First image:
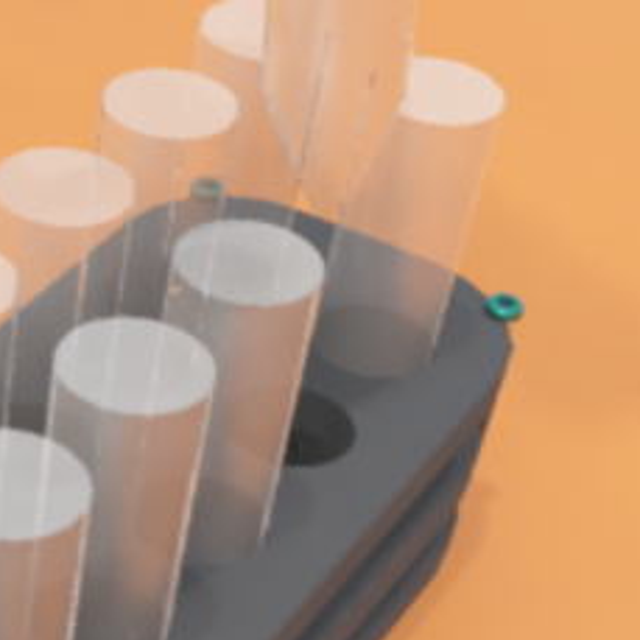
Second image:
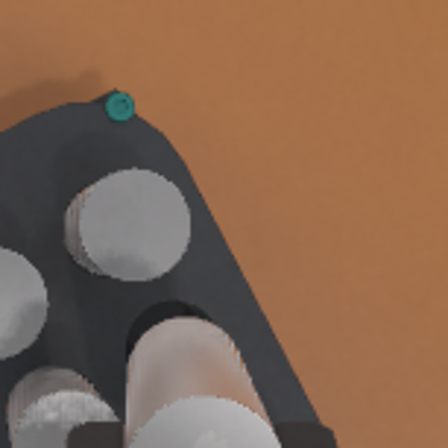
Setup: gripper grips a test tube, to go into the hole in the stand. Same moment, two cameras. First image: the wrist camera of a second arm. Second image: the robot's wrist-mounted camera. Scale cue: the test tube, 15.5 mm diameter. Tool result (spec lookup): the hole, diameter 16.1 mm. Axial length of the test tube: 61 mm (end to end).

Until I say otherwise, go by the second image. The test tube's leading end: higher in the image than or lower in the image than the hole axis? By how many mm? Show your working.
Tip at [181, 355], hole at [173, 348]
Gap along the axis ≈ 27.2 mm
Pushed straight in, it lands at [154, 341]
Its miss has a component of 7.6 px toward the top of the picture
Scale that way ≈ 5.99 px/mm
Offset = 7.6 / 5.99 = 1.3 mm
So: higher, 1.3 mm

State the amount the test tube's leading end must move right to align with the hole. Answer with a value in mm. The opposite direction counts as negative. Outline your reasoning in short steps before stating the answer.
Tip at [181, 355], hole at [173, 348]
Gap along the axis ≈ 27.2 mm
Pushed straight in, it lands at [154, 341]
Its miss has a component of 18.6 px left
Scale that way ≈ 5.94 px/mm
Offset = 18.6 / 5.94 = 3.1 mm
So: 3.1

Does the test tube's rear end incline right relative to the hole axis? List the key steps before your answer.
Tip at [181, 355]
50 mm back along its center line: [198, 444]
If it were straight, that would be at [259, 395]
The difference has a component of 58.8 px left
At about 9.43 px/mm, that's 58.8 / 9.43 = 6.2 mm
Its rear end leans asin(6.2 / 50) = 7° that way, so its tip points right
So: no

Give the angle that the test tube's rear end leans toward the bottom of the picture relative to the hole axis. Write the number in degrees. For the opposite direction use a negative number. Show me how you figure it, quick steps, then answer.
Tip at [181, 355]
50 mm back along its center line: [198, 444]
If it were straight, that would be at [259, 395]
The difference has a component of 48.8 px toward the bottom of the picture
At about 9.55 px/mm, that's 48.8 / 9.55 = 5.1 mm
Its rear end leans asin(5.1 / 50) = 6° that way, so its tip points toward the top of the picture
So: 6
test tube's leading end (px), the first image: [329, 208]
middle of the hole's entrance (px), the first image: [290, 425]
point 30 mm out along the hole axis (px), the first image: [341, 202]
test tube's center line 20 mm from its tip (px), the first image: [338, 30]
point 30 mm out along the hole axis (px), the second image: [206, 365]
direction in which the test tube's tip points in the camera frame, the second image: [0.00, -0.14, 0.99]
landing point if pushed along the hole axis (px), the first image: [284, 408]
